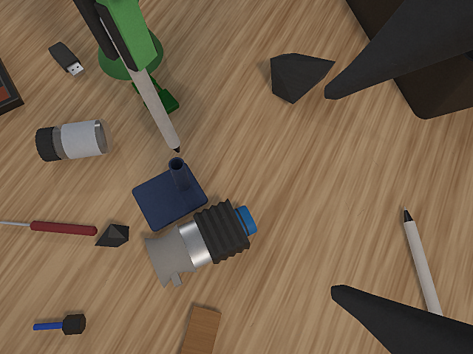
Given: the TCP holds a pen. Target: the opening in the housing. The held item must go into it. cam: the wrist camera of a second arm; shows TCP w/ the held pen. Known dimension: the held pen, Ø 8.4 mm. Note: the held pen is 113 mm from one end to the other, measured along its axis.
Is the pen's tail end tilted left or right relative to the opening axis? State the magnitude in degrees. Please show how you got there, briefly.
Leading end at (179, 153)
50 mm back along its center line: (156, 108)
If it were straight, that would be at (167, 114)
The difference has a component of 9.0 px left
At about 1.77 px/mm, that's 9.0 / 1.77 = 5.1 mm
Its tail end leans asin(5.1 / 50) = 6° that way, so its leading end points right
Final answer: Left, 6 degrees
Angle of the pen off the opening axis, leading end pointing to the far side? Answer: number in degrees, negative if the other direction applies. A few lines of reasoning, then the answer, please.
Leading end at (179, 153)
50 mm back along its center line: (156, 108)
If it were straight, that would be at (167, 114)
The difference has a component of 8.9 px to the far side
At about 1.46 px/mm, that's 8.9 / 1.46 = 6.1 mm
Its tail end leans asin(6.1 / 50) = 7° that way, so its leading end points to the near side
Final answer: -7
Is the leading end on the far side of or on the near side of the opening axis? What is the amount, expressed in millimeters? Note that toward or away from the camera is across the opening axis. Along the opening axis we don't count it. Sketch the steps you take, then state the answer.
Leading end at (179, 153), opening at (176, 164)
Gap along the axis ≈ 8.8 mm
Pushed straight in, it lands at (181, 159)
Its miss has a component of 3.6 px to the far side
Scale that way ≈ 1.24 px/mm
Offset = 3.6 / 1.24 = 2.9 mm
Final answer: Far side, 2.9 mm
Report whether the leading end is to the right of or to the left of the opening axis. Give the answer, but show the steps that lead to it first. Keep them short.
Leading end at (179, 153), opening at (176, 164)
Gap along the axis ≈ 8.8 mm
Pushed straight in, it lands at (181, 159)
Its miss has a component of 5.9 px right
Scale that way ≈ 1.4 px/mm
Offset = 5.9 / 1.4 = 4.2 mm
Final answer: Right
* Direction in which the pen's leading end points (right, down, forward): [0.13, 0.48, 0.87]
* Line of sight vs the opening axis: 26 degrees
